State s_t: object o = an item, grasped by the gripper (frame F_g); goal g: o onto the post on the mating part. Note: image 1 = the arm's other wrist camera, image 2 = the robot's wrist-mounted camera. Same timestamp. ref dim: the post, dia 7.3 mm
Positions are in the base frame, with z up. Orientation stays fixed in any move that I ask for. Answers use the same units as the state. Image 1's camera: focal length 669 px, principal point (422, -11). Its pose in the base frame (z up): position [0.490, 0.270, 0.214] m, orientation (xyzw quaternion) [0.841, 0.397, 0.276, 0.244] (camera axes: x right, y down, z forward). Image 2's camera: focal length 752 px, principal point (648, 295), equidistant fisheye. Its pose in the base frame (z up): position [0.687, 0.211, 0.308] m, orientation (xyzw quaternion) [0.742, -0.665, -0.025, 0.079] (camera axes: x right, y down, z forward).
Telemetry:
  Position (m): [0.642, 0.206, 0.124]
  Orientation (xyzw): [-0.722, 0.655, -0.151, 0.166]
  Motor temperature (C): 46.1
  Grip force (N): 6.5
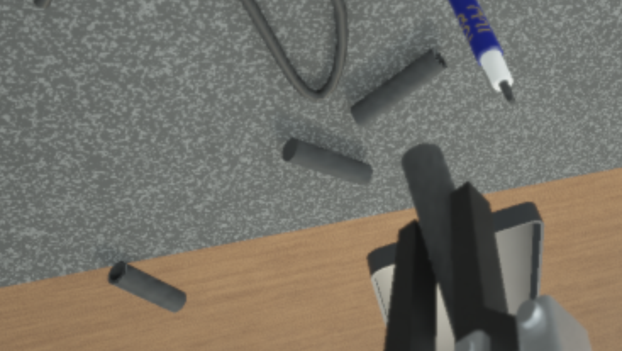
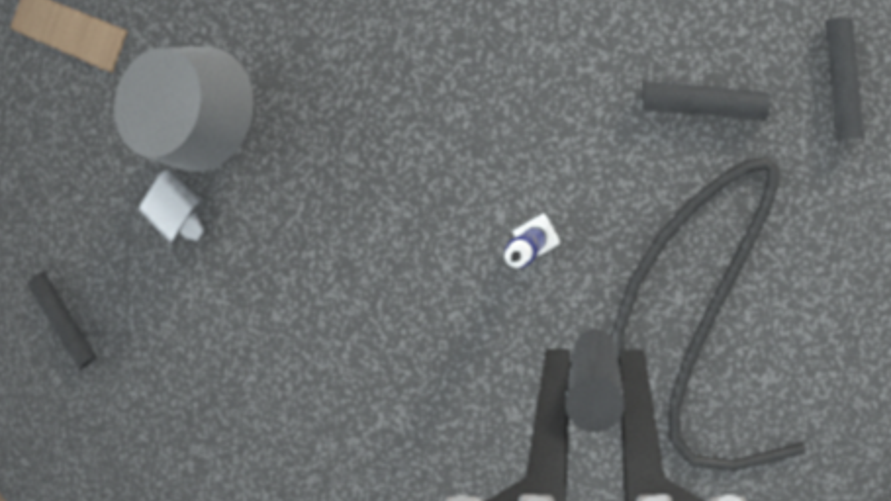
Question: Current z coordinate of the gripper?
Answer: 0.124
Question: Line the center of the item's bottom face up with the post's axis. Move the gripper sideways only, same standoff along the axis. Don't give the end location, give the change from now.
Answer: [0.021, 0.026, 0.000]
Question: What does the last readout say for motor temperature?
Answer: 46.1 C
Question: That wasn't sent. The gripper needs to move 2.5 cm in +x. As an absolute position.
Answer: [0.667, 0.206, 0.124]
